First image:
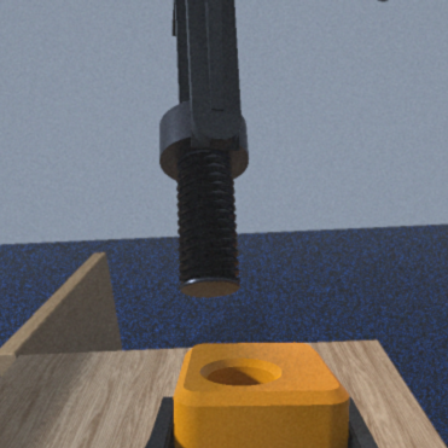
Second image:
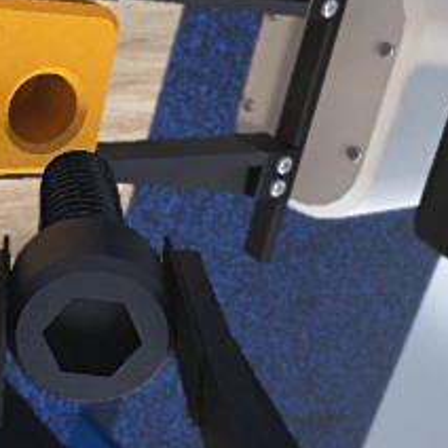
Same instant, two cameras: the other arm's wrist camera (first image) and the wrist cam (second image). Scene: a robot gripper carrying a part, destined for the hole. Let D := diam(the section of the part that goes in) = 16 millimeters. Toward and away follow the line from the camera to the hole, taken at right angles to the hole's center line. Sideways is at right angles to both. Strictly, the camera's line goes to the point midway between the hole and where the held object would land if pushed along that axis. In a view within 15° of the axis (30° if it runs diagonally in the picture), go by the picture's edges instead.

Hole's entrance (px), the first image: x=240, y=370
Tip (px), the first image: x=210, y=290
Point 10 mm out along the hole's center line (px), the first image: x=240, y=333
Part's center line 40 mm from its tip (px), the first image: x=204, y=152
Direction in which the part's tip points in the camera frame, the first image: [0.06, 0.96, -0.27]
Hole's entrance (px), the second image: x=46, y=111
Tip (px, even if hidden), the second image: x=77, y=183
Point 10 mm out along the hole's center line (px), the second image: x=65, y=128
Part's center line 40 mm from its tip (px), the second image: x=88, y=300
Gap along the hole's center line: 21 mm
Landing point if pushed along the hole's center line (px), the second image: x=36, y=143
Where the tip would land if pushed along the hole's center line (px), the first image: x=211, y=369
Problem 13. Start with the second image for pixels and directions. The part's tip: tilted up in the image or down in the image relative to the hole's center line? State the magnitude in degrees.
Up, 16°
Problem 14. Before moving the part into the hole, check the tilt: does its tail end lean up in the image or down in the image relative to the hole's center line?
Down
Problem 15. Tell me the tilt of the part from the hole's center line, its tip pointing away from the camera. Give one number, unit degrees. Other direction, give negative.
18
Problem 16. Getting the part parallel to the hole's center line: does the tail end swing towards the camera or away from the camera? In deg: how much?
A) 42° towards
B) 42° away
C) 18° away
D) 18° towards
C
